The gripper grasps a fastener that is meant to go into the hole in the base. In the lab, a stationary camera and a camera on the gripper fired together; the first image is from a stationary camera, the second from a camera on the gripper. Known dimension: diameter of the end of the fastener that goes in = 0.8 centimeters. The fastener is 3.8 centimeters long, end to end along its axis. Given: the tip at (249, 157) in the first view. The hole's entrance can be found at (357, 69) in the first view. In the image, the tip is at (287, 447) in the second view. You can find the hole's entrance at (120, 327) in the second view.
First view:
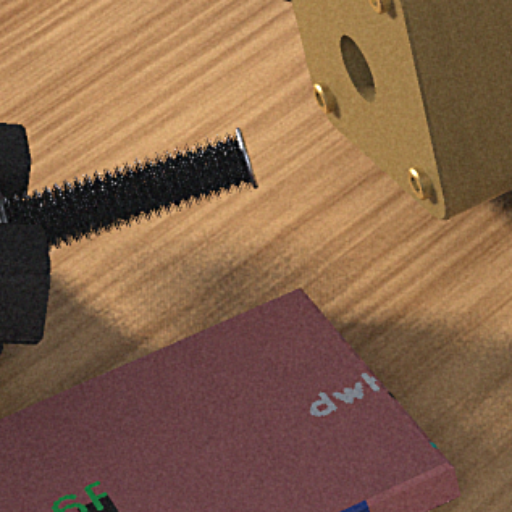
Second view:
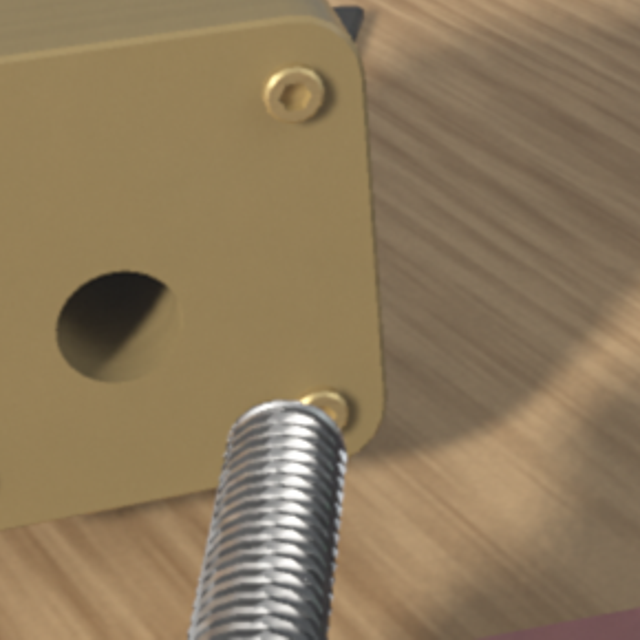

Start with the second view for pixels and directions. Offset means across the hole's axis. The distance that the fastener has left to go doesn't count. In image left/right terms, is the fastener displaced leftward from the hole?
No

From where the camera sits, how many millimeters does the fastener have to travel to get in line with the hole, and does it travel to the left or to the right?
8.4 mm, to the left

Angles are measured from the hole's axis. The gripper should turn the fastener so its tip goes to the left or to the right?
So the tip goes to the left.

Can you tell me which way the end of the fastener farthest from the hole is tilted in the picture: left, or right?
Left
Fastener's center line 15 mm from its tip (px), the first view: (131, 193)
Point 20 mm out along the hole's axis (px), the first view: (217, 132)
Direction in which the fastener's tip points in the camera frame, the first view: [0.96, -0.29, 0.02]
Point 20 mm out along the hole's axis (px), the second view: (157, 479)
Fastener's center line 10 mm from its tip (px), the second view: (272, 545)
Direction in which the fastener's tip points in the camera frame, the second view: [0.00, -0.41, 0.91]
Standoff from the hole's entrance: 19.5 mm
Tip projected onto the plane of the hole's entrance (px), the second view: (236, 305)
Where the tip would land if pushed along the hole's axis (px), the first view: (388, 94)

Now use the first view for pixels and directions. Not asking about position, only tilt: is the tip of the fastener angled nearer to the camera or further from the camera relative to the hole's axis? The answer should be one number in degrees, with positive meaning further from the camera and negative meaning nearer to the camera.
-15

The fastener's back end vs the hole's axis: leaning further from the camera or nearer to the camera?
Further
